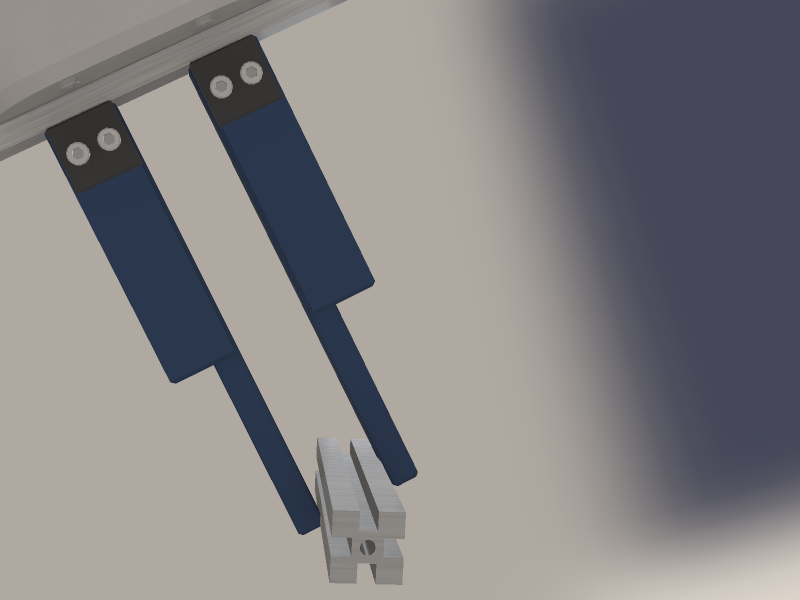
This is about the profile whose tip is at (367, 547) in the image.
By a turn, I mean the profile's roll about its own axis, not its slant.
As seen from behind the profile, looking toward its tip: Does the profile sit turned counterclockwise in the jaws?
Yes
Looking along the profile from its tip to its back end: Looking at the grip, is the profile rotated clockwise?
Yes
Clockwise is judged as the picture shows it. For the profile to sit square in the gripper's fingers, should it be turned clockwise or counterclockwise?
Counterclockwise
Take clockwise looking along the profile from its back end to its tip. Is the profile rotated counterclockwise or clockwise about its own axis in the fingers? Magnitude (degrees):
29° counterclockwise
